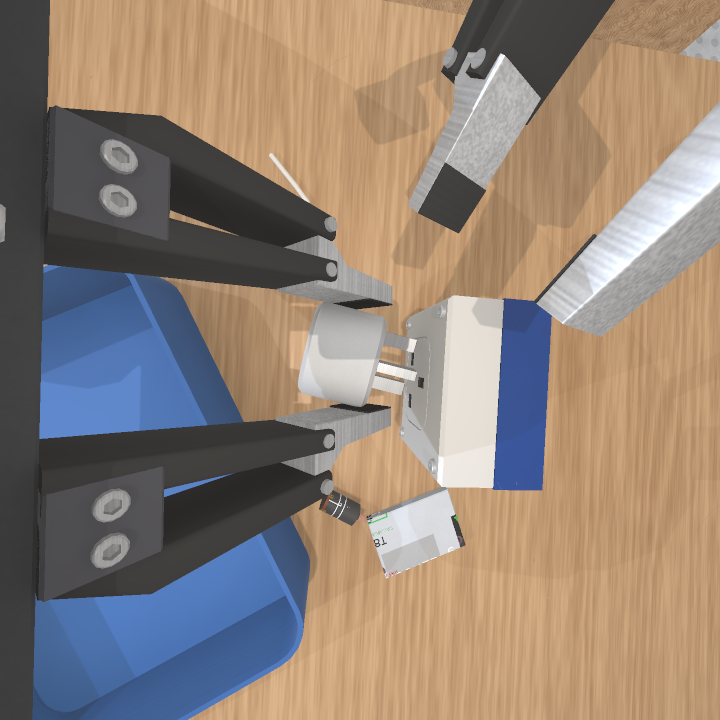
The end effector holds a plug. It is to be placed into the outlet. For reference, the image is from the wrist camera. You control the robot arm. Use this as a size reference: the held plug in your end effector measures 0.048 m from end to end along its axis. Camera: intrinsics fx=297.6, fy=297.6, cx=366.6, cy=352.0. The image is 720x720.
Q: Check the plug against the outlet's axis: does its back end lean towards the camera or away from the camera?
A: Away
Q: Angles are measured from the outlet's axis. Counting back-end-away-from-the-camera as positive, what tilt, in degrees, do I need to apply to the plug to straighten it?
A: -3 degrees
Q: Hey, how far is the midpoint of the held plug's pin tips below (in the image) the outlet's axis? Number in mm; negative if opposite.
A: -4.6
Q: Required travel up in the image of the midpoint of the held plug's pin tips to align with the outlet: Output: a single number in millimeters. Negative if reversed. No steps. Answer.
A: -4.6
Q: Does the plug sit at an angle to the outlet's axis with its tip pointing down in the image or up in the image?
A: Down
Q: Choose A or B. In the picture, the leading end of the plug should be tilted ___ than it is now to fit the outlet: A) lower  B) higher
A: B
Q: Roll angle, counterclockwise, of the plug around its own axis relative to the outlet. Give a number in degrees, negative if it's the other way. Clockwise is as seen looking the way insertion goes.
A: -10
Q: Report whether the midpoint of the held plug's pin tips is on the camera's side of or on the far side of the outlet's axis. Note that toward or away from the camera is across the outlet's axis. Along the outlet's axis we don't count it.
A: Camera's side
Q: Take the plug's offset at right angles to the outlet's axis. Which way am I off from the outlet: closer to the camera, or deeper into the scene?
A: Closer to the camera.
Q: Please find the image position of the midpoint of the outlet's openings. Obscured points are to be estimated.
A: [416, 381]
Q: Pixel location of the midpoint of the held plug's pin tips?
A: [412, 371]
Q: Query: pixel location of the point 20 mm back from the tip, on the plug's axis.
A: [370, 360]
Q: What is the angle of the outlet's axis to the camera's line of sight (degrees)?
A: 74
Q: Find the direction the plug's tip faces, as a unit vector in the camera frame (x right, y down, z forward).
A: [0.97, 0.25, 0.05]
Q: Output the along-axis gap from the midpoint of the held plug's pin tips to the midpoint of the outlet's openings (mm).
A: 4.3
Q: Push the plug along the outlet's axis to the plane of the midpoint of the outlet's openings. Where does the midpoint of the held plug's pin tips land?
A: [421, 372]
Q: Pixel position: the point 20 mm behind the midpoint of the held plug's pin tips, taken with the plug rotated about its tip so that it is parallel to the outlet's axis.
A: [369, 368]
